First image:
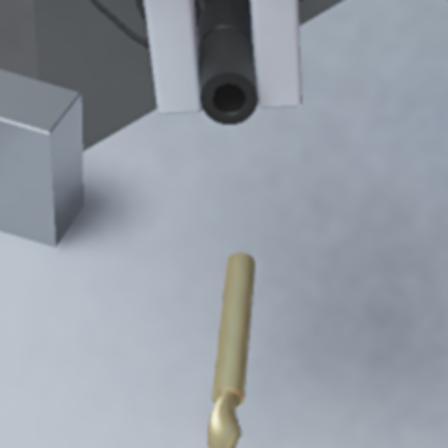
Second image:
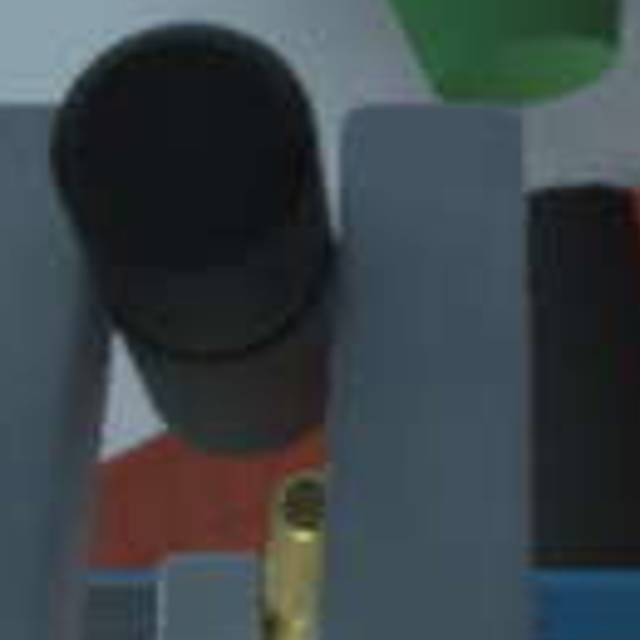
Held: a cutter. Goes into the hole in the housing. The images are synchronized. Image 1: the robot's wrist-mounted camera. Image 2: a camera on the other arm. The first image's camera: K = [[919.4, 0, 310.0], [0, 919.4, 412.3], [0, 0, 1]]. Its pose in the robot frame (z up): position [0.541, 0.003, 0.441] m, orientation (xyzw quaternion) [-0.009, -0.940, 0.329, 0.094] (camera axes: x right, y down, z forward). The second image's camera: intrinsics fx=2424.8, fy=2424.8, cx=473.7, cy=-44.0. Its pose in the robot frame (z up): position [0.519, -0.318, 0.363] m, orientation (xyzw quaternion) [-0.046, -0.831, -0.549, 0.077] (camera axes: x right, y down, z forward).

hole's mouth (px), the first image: x=229, y=99
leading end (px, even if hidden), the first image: x=241, y=261
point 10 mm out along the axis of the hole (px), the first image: x=230, y=124
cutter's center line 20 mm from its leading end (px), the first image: x=233, y=339
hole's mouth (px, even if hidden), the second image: x=245, y=354
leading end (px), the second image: x=308, y=505
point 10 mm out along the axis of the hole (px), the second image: x=258, y=400
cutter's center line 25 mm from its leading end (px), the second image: x=297, y=566
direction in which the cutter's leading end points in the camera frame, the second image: [0.10, -0.42, -0.90]
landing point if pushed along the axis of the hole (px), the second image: x=256, y=306
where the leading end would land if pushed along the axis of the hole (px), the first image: x=232, y=111
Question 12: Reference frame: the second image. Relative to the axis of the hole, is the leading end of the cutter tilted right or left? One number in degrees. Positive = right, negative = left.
5
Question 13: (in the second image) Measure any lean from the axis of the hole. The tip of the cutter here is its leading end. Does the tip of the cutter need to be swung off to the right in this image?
No.
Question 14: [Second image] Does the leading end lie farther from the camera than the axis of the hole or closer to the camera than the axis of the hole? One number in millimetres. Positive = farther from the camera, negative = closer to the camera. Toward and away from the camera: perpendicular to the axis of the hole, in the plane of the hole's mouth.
3
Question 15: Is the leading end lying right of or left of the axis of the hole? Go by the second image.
right
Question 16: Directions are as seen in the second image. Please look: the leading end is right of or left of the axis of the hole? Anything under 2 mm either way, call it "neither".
neither
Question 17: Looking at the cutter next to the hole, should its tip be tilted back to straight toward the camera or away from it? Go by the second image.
Its tip should be tilted back away from the camera.
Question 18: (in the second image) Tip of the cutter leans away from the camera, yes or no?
No
